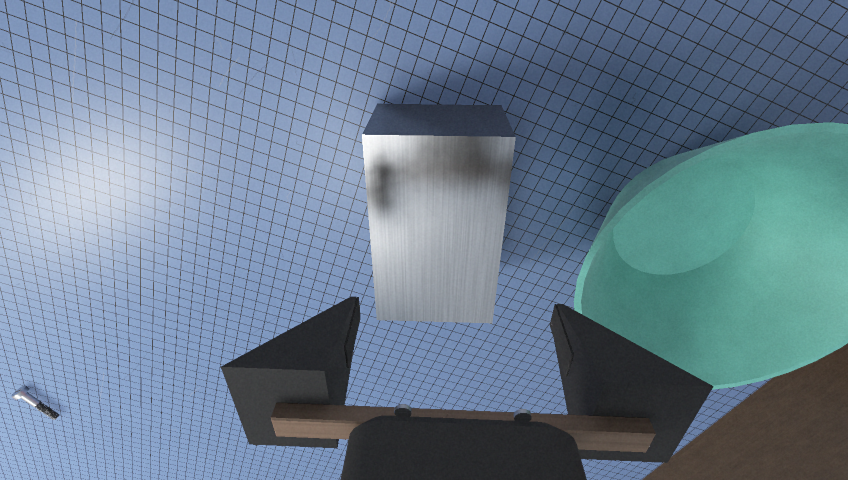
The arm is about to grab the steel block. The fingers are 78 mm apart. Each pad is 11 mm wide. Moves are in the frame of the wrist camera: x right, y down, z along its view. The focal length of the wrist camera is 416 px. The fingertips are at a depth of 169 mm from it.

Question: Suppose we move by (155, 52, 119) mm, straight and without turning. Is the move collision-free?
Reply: No.
